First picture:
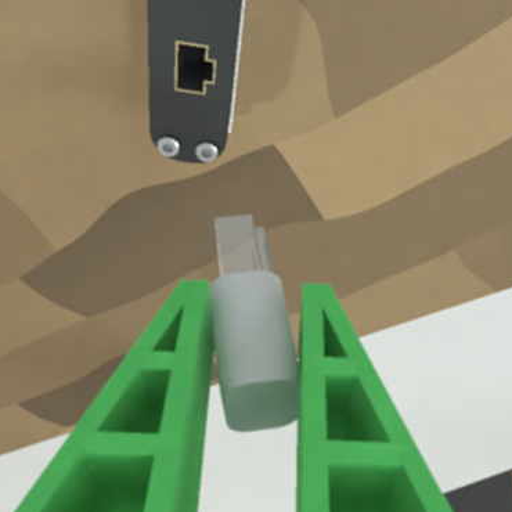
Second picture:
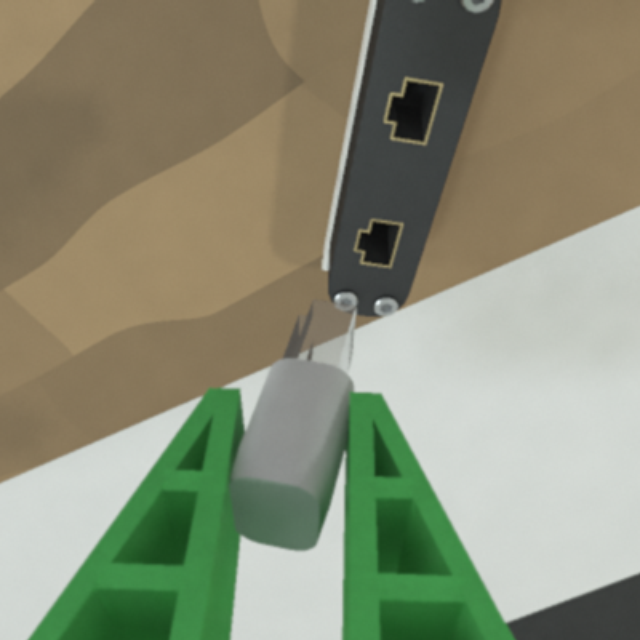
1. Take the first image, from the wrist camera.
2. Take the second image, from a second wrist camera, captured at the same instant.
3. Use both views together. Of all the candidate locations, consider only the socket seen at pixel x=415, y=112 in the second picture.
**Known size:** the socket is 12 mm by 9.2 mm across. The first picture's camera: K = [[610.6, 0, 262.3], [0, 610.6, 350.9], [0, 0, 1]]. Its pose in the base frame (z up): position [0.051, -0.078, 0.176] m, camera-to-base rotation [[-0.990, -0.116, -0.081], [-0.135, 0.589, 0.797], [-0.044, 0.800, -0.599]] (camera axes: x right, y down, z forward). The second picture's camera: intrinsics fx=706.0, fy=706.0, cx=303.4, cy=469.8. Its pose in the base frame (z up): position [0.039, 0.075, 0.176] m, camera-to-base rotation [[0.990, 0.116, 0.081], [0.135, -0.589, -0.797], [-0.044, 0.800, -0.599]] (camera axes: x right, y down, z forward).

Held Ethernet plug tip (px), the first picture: (234,238)
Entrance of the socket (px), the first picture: (190,68)
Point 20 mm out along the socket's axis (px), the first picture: (181,113)
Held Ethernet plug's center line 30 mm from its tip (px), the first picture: (257,373)
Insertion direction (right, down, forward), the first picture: [0.04, -0.80, 0.60]
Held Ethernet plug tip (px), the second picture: (333,331)
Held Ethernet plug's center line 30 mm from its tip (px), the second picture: (286,478)
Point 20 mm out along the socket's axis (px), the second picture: (421,164)
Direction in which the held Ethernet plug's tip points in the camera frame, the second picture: [0.23, -0.76, 0.60]
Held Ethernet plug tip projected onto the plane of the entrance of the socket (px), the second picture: (339,123)
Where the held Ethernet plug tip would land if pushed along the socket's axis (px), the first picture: (253,59)
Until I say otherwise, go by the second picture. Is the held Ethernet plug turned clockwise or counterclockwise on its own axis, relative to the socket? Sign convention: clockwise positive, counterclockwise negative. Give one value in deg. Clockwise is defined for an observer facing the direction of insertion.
-8
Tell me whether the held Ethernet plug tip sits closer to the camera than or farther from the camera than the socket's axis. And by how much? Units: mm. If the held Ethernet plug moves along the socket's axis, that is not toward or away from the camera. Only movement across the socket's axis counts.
Farther, 0.8 mm
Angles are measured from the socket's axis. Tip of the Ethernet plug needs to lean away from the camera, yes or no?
No
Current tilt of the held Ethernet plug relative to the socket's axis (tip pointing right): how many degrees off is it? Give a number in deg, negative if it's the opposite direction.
11
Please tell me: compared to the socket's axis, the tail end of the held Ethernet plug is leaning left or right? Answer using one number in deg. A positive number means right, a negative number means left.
-11
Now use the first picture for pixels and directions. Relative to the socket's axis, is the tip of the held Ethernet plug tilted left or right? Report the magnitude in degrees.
Left, 11°
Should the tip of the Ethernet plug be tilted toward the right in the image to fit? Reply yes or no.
yes
